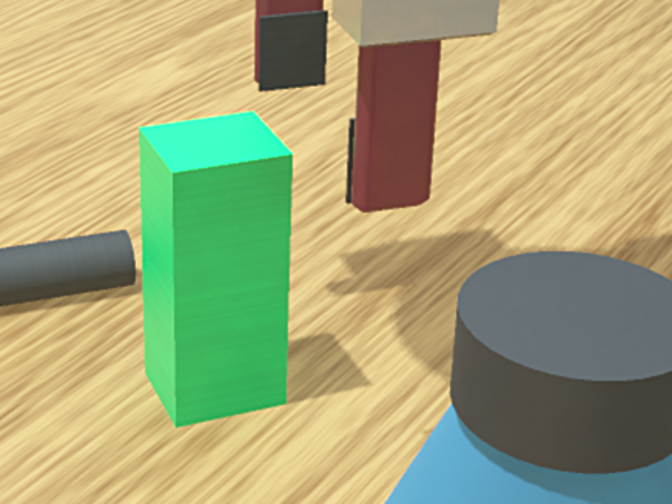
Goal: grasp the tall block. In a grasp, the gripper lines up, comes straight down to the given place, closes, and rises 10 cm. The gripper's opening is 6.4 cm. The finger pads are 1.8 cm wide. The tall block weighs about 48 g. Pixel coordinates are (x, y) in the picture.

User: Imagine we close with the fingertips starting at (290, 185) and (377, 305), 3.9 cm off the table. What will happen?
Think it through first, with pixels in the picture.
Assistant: Way in: clear.
Between the pads: nothing. They close 0.5 cm to the side of it.
Answer: The fingers miss it, and close on air.
